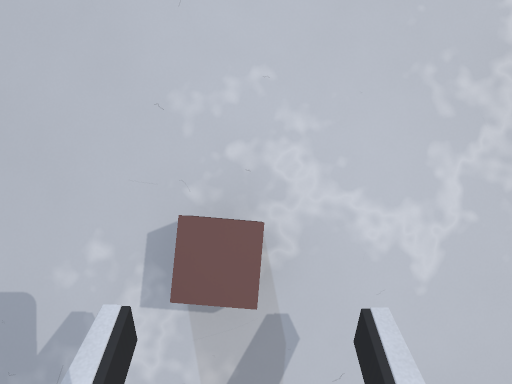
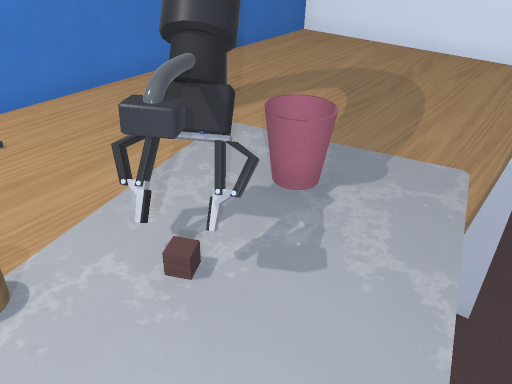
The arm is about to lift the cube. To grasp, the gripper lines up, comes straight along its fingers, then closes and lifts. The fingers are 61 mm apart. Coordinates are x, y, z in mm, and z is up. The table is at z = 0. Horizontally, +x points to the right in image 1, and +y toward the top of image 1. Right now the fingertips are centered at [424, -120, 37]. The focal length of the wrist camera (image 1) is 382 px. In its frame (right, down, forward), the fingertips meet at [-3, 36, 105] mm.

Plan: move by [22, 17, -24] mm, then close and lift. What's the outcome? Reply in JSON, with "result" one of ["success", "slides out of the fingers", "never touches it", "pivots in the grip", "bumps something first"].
{"result": "bumps something first"}

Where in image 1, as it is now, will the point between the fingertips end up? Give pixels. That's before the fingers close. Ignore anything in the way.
[311, 253]

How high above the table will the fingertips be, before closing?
12 mm

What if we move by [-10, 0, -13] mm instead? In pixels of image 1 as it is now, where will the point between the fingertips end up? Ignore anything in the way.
[213, 312]
